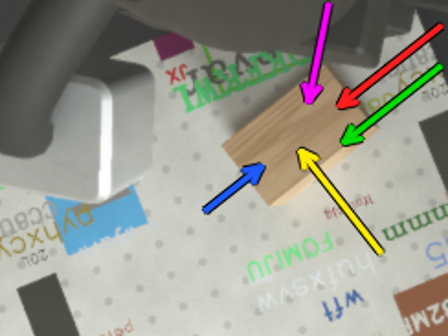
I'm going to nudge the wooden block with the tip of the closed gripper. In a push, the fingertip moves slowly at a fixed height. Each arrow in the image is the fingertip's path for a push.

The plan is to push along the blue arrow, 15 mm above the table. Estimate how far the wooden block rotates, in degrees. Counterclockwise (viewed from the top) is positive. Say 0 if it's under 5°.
0
